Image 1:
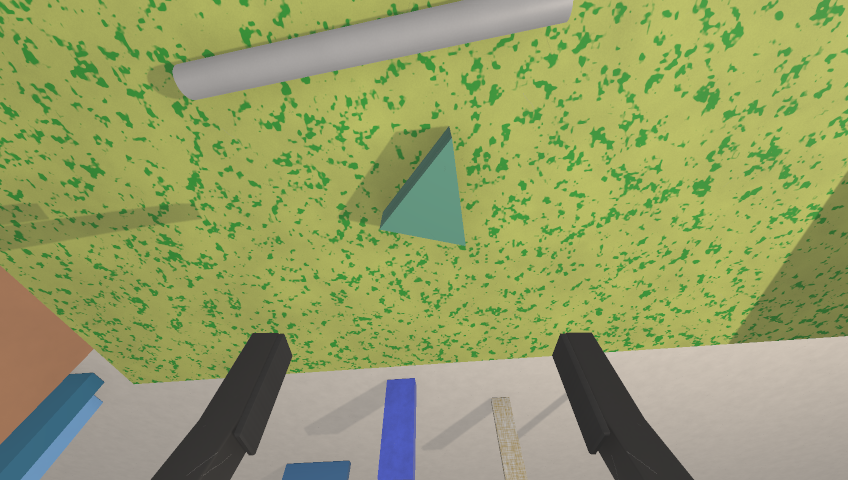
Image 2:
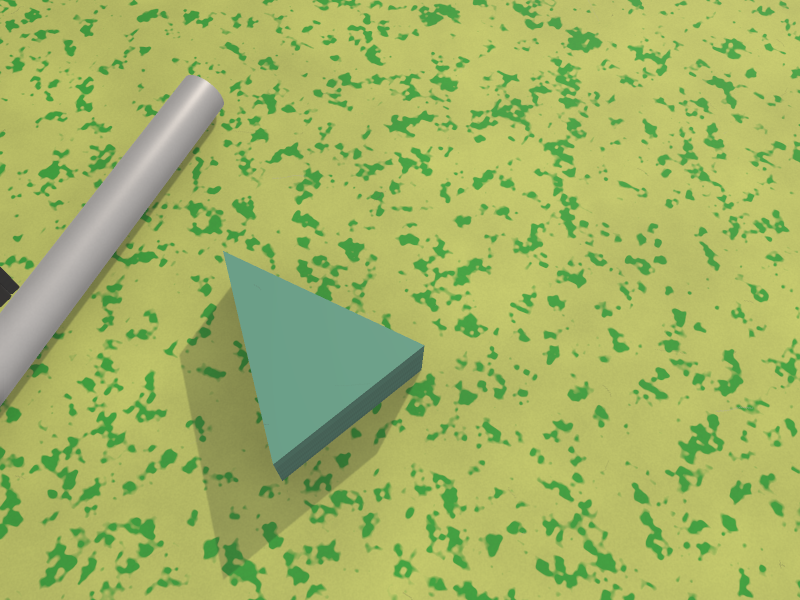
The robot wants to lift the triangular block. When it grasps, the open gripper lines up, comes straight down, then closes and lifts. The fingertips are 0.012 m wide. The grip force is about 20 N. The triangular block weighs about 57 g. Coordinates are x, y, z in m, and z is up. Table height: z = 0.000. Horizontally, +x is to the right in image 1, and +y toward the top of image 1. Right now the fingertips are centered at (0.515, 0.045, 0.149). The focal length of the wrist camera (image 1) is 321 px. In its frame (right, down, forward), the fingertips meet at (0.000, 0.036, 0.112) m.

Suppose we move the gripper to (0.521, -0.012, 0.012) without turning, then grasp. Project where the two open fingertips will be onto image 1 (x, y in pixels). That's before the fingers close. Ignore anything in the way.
(371, 246) and (488, 246)

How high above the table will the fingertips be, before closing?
0.012 m

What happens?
The fingers miss it, and close on air.

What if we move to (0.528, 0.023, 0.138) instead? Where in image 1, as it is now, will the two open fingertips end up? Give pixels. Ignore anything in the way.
(343, 356) and (566, 356)

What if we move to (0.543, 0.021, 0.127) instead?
(382, 337) and (589, 337)

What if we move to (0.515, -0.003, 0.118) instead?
(332, 353) and (513, 352)

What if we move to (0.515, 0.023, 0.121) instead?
(321, 324) and (523, 324)
